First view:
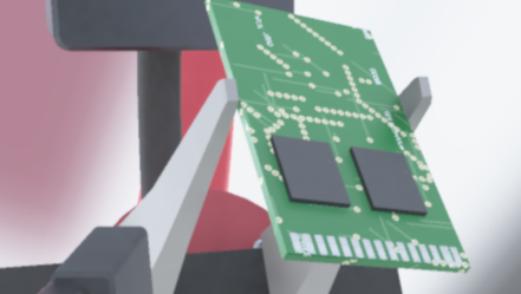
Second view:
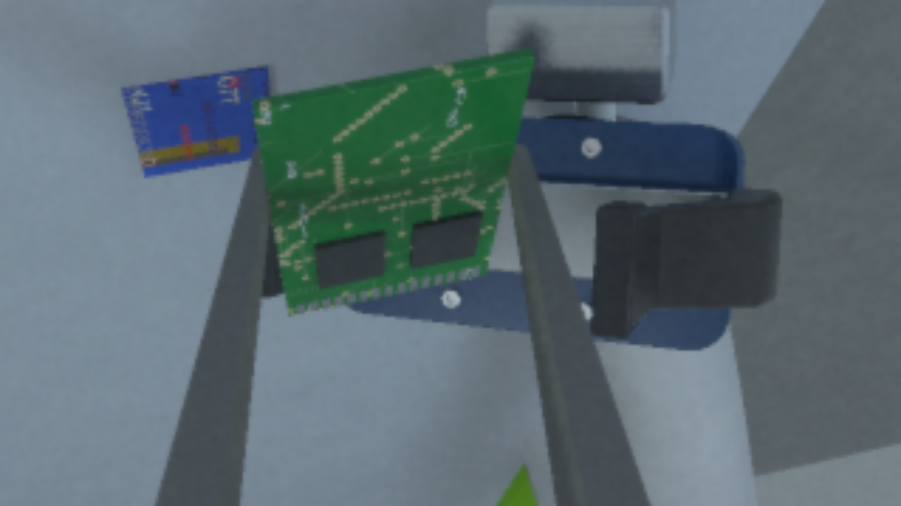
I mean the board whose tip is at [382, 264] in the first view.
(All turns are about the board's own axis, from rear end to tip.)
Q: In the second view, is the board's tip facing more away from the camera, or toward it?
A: Away
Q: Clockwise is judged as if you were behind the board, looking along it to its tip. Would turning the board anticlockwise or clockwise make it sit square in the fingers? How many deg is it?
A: Clockwise, 13°
